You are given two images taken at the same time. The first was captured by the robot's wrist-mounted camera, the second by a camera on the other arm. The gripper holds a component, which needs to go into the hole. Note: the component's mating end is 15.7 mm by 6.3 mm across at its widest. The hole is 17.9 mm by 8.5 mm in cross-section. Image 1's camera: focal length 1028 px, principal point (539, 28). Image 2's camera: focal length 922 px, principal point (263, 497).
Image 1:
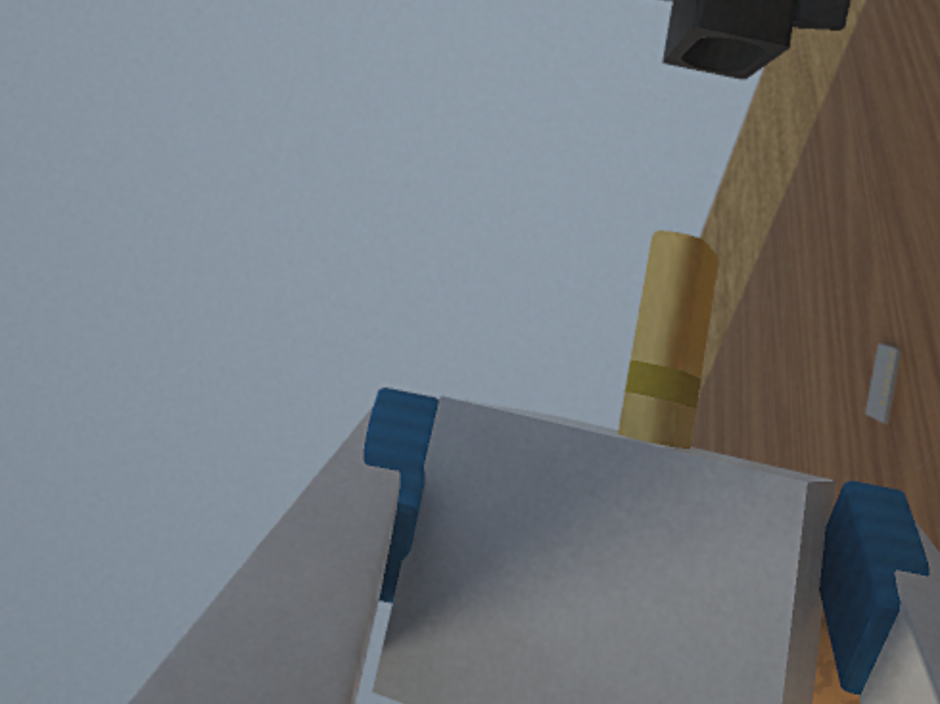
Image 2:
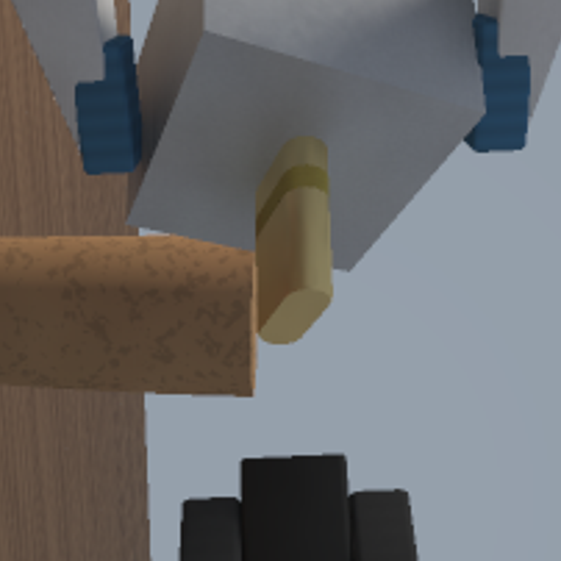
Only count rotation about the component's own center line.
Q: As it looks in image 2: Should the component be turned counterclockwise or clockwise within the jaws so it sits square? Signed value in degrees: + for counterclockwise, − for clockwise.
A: 24
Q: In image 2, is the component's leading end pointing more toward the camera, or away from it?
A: Toward
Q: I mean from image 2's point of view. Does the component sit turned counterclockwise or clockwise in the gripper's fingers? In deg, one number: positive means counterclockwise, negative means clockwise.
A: -24
